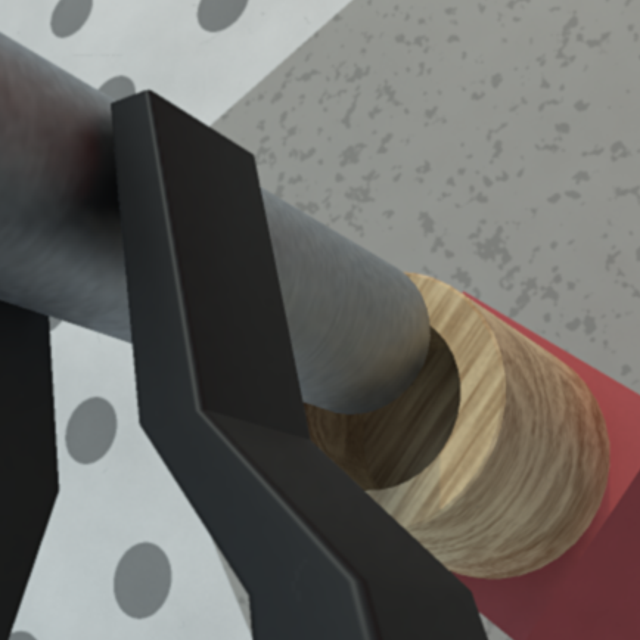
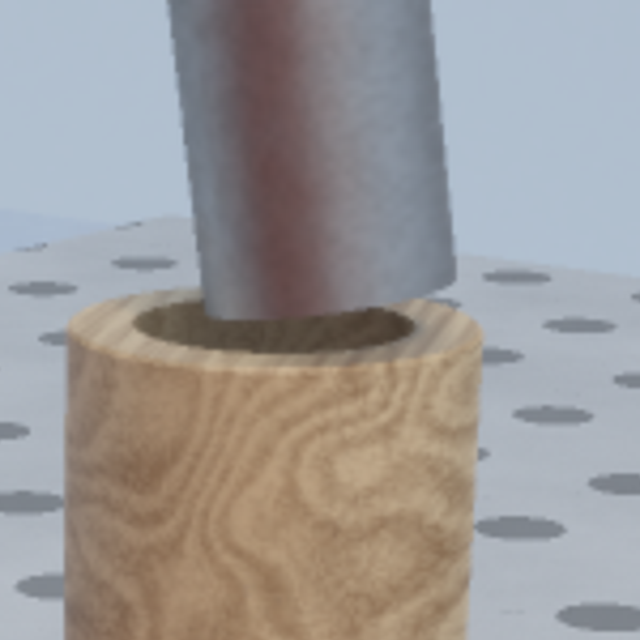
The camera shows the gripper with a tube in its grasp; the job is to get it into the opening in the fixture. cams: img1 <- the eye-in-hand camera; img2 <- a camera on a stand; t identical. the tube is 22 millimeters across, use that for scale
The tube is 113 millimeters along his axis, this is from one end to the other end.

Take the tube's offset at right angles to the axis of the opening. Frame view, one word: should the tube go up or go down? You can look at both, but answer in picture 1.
down
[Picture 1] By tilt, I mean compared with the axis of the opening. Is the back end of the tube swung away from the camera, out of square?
No
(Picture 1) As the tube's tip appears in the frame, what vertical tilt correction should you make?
Tip tilted down
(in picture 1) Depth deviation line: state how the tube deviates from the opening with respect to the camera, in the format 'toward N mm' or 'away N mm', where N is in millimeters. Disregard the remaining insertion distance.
away 5 mm
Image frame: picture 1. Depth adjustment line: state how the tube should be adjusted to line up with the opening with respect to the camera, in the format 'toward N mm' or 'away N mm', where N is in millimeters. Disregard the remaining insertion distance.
toward 5 mm
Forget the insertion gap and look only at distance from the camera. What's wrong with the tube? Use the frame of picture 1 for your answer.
Too far from the camera.
